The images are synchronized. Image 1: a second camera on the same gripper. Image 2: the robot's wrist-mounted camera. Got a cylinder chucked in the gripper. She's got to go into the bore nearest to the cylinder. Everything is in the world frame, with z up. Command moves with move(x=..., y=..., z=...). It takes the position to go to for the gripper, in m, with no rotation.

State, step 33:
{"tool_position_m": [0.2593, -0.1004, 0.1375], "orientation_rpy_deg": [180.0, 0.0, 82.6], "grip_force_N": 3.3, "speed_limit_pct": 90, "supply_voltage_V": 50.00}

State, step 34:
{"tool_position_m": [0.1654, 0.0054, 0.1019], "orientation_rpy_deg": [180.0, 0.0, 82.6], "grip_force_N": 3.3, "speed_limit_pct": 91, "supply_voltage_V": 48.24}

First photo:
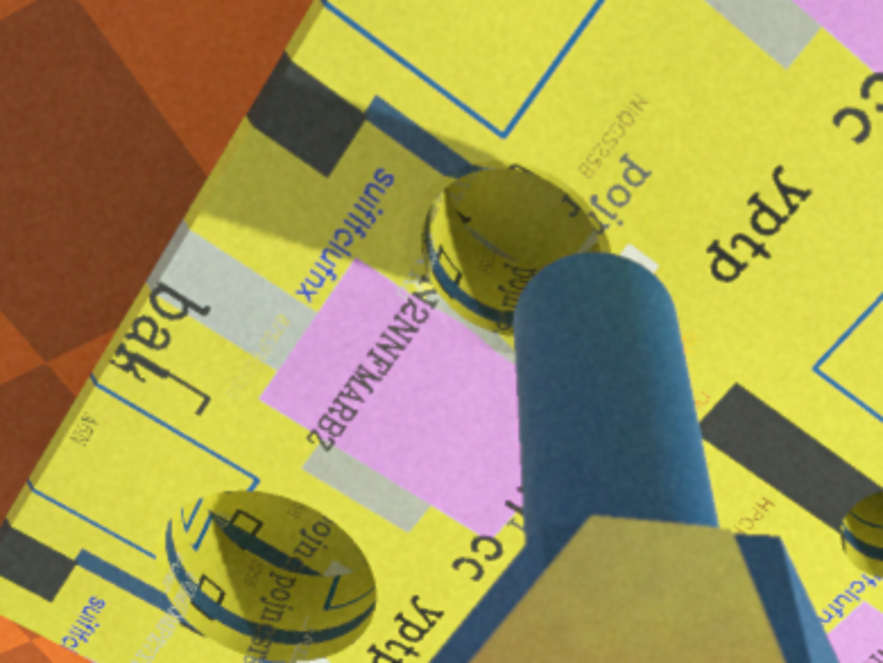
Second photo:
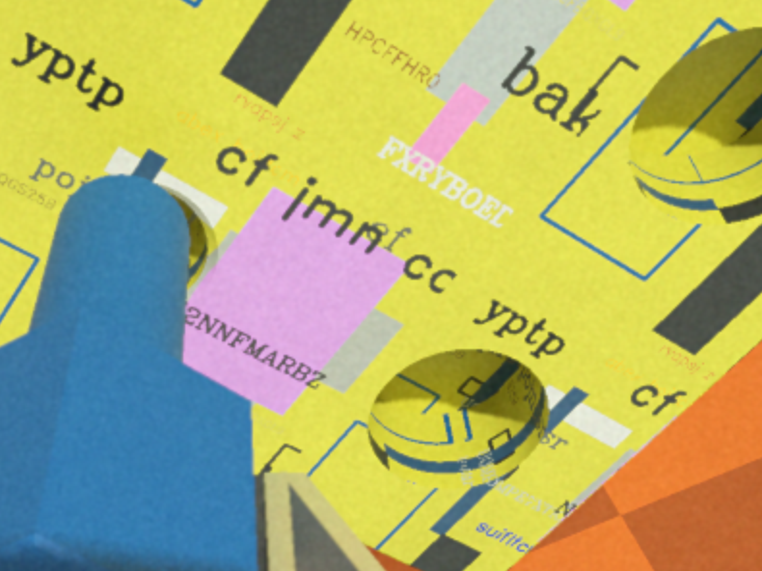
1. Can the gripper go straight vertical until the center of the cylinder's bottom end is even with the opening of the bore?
move(x=0.1654, y=0.0054, z=0.0906)
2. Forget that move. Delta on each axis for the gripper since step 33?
[-0.0939, 0.1058, -0.0356]
